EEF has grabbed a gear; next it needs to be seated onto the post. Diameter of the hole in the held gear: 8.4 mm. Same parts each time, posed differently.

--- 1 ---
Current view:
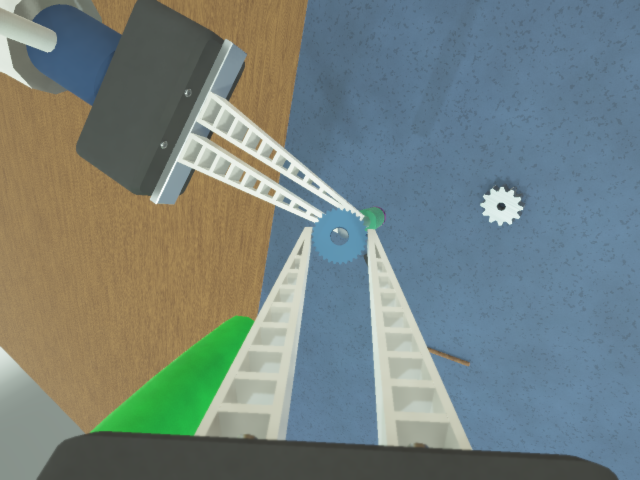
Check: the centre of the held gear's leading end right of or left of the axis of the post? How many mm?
0.0 mm

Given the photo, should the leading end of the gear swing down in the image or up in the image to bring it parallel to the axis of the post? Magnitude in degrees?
up, 7.6 deg

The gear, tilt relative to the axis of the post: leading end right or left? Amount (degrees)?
left, 11.5 deg

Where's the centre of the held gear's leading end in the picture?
(339, 236)

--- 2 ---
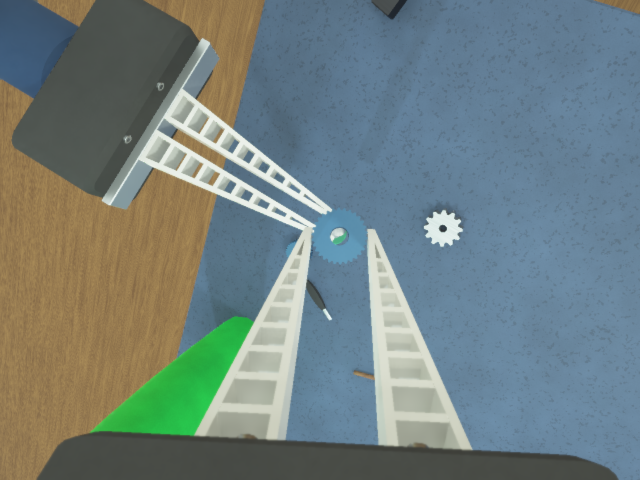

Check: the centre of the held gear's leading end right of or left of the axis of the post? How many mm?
0.0 mm

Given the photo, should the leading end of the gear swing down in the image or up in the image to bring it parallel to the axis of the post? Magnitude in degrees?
up, 0.6 deg

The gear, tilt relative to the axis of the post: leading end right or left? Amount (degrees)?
right, 2.4 deg

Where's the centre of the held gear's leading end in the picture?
(339, 236)

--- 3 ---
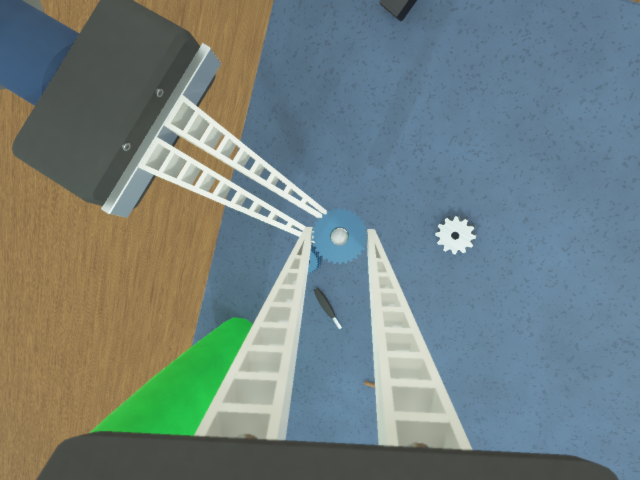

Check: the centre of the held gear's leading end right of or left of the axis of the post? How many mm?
0.0 mm

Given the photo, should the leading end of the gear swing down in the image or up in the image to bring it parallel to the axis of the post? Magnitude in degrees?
0.0 deg

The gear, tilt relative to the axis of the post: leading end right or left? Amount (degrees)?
0.0 deg

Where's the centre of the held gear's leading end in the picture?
(339, 236)

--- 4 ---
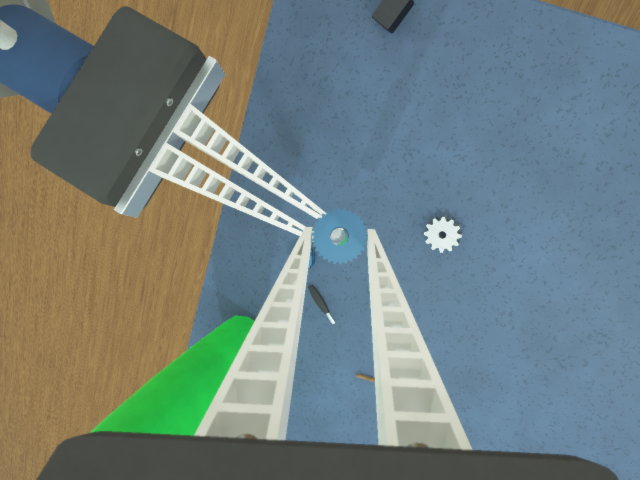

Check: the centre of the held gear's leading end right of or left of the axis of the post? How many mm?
right, 0.6 mm

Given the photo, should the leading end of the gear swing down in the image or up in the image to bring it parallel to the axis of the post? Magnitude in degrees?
up, 0.1 deg

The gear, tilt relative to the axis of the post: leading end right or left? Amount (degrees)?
right, 1.4 deg

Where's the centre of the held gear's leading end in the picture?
(339, 236)

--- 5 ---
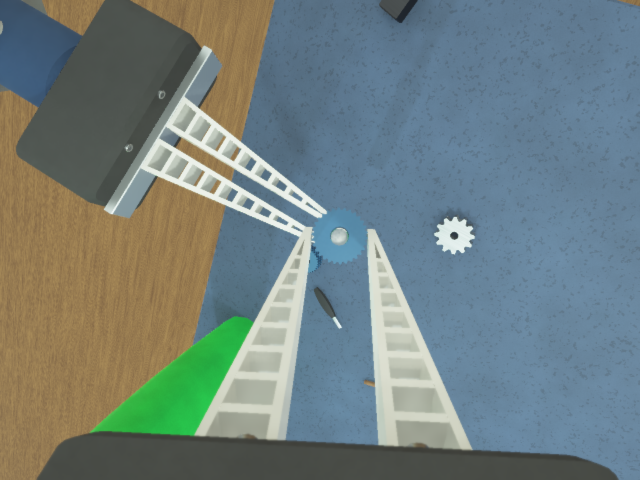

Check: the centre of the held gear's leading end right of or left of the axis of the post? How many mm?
right, 0.1 mm

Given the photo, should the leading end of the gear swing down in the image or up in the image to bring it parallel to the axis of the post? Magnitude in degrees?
up, 0.3 deg

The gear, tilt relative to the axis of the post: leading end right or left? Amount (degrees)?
0.0 deg

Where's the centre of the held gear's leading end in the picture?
(339, 236)

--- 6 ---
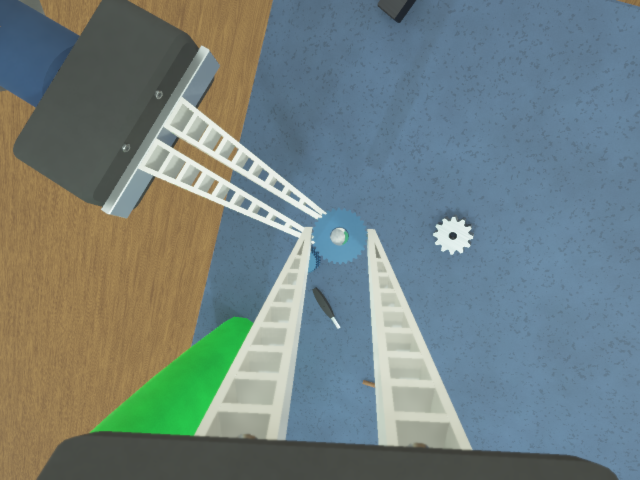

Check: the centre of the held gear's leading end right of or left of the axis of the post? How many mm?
right, 1.4 mm

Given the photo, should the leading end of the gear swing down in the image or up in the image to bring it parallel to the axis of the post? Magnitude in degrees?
0.0 deg

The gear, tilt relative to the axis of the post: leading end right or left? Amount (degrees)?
0.0 deg

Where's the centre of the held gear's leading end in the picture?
(339, 236)

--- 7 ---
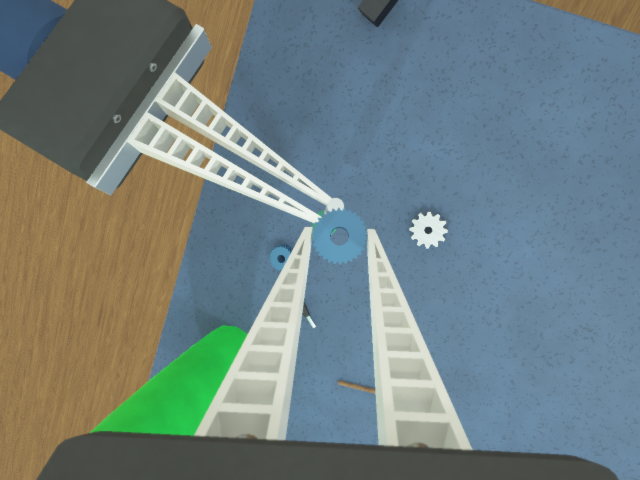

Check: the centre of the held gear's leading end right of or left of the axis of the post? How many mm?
right, 1.0 mm

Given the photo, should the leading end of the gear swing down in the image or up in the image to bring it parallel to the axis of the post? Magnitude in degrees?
down, 3.5 deg

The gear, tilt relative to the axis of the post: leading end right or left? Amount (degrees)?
right, 6.0 deg

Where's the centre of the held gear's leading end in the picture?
(339, 236)
